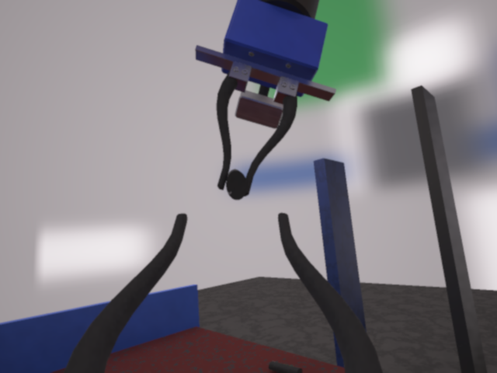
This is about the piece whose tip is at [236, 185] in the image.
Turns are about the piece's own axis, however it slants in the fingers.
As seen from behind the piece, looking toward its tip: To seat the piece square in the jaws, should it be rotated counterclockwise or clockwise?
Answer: Counterclockwise
